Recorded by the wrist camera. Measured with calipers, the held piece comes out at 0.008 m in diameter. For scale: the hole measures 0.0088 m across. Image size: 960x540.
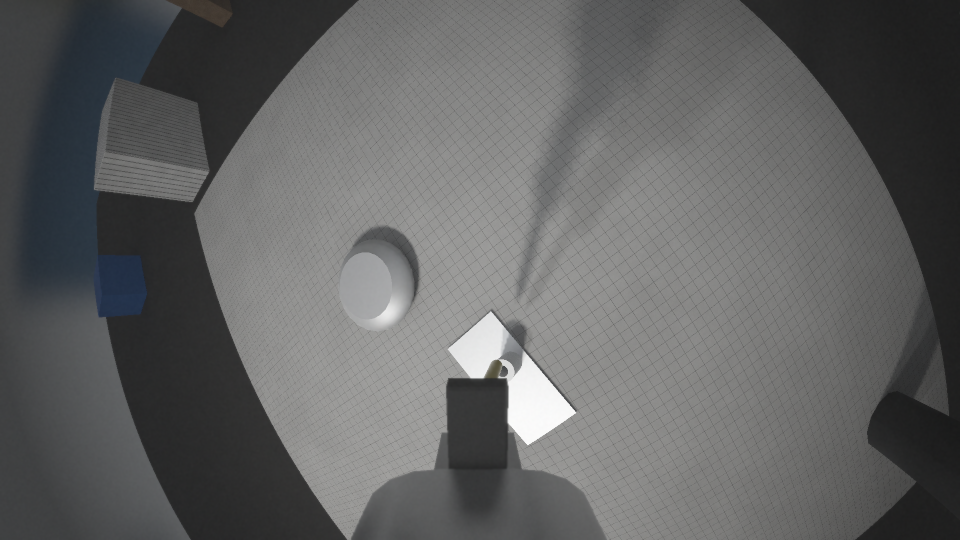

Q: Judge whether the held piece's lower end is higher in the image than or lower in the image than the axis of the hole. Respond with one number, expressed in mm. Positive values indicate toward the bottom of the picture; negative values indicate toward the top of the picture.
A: -12

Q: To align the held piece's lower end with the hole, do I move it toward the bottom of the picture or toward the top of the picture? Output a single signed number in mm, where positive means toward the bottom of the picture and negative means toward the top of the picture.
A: 12

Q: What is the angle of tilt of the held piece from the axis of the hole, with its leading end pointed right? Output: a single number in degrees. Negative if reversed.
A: -10

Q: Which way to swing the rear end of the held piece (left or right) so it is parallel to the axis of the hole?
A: left
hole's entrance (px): [502, 371]
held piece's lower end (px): [498, 359]
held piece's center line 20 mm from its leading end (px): [495, 368]
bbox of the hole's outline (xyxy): [496, 365, 508, 377]
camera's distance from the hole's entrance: 25.7 cm
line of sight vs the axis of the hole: 23°
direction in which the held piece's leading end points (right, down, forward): [0.17, -0.03, 0.99]
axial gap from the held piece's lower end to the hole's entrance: 11 mm
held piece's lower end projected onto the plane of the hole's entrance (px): [503, 355]
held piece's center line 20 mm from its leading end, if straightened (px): [489, 367]
